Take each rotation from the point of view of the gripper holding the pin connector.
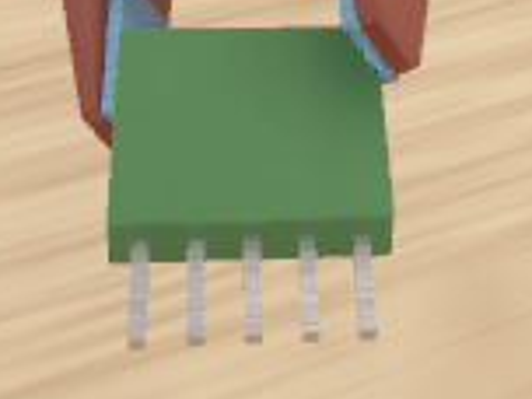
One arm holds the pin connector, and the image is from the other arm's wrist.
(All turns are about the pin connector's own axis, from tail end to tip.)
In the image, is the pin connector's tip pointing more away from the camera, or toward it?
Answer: toward

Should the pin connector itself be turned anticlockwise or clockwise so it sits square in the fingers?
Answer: clockwise

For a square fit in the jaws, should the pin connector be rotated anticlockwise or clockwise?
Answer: clockwise
